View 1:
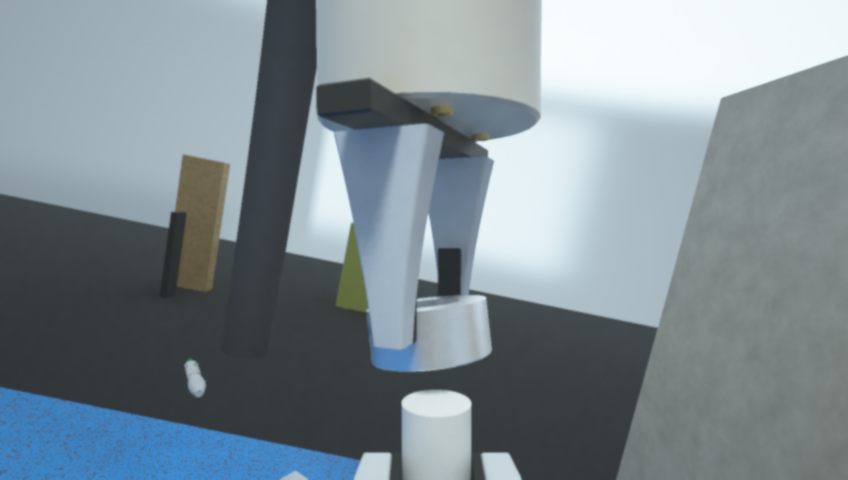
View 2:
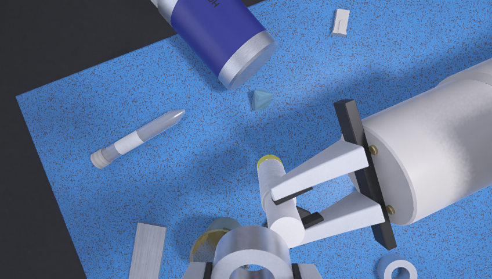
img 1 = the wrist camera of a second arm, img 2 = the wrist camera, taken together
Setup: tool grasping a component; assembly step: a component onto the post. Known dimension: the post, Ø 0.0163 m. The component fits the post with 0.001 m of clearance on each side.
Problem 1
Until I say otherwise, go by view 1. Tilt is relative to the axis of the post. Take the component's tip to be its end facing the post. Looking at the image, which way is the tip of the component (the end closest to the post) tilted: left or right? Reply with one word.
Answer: right
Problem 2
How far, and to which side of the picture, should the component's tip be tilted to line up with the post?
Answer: 6° to the left
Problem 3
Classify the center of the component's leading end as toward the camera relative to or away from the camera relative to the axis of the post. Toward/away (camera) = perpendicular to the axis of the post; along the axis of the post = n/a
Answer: away
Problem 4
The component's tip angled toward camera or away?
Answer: toward
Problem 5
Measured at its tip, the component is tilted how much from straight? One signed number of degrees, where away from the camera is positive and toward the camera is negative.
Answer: -4°
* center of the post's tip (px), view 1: (436, 402)
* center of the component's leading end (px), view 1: (431, 355)
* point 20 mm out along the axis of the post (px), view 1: (436, 318)
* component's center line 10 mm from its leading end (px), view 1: (427, 318)
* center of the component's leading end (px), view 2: (252, 255)
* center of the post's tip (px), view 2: (286, 233)
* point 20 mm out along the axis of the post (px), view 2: (294, 262)
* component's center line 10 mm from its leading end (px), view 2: (252, 273)
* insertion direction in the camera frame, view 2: [0.01, -0.25, 0.97]
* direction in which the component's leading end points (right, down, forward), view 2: [0.03, -0.37, 0.93]
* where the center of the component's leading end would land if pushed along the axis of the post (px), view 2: (251, 246)
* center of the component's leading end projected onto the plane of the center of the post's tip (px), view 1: (431, 377)
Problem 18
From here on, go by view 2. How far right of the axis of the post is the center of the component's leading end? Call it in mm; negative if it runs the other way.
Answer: -17
